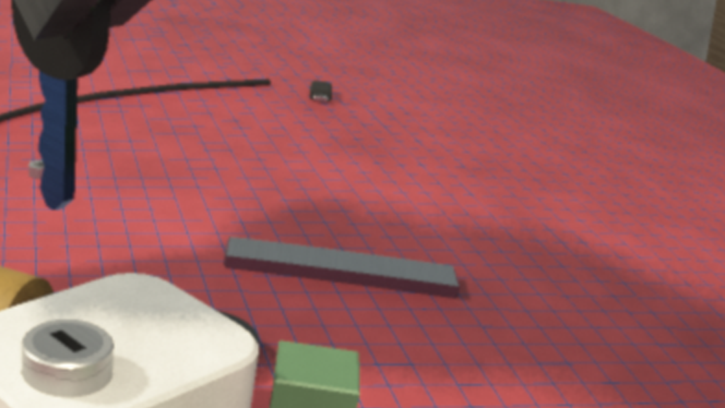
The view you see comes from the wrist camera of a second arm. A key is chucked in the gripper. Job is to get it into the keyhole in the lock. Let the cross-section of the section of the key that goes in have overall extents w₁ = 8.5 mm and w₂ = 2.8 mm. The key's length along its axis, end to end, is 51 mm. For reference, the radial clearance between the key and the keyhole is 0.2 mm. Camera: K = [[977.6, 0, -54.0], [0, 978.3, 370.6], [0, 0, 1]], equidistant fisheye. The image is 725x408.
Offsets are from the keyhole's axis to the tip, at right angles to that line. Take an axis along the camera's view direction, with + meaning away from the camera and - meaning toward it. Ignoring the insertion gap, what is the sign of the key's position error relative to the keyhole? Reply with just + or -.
+

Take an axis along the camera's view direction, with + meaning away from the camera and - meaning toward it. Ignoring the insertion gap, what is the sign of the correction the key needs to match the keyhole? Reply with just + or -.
-

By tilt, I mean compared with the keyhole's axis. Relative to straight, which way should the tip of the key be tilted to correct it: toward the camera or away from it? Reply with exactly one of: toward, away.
toward

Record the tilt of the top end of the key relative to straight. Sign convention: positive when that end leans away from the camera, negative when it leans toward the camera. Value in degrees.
-2°

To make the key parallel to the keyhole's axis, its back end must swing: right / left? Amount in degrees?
left, 1°

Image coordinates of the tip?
(55, 206)

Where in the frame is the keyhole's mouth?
(67, 341)

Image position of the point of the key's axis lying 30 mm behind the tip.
(57, 57)

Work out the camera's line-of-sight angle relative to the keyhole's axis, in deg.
59°

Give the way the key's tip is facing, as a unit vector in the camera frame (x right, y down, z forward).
[0.03, 0.82, 0.57]

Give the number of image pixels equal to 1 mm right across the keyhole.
4.9

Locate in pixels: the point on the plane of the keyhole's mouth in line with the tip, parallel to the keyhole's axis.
(55, 331)
